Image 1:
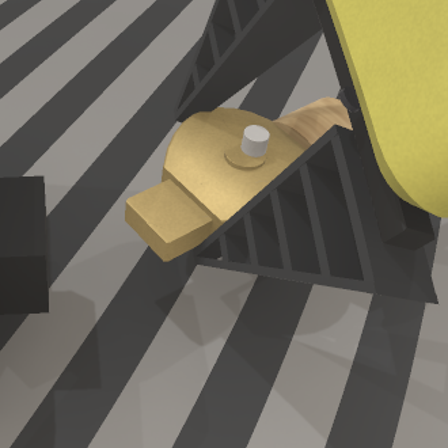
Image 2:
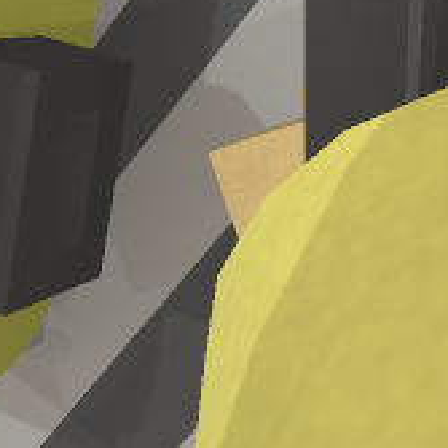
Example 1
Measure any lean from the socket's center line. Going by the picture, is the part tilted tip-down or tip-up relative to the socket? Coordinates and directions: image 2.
tip-down

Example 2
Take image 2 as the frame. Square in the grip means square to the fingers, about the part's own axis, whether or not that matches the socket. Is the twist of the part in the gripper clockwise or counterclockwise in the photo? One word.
clockwise

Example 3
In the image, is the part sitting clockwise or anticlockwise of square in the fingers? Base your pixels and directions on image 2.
clockwise

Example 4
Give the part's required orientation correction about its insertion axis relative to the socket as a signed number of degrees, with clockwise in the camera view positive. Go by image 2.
6°

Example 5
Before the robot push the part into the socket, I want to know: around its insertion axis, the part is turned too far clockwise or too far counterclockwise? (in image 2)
Too far counterclockwise

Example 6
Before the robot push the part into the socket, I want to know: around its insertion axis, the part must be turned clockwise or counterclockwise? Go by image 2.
Clockwise

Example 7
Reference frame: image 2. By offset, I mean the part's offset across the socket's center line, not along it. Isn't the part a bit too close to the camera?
Yes

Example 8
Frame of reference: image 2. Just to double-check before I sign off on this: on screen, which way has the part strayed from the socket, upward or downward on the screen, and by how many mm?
Upward, 2 mm

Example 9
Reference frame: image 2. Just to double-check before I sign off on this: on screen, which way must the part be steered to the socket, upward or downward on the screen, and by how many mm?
Downward, 2 mm

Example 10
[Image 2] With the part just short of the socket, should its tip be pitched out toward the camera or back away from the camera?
Out toward the camera

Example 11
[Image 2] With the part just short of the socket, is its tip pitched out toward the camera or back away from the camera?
Back away from the camera
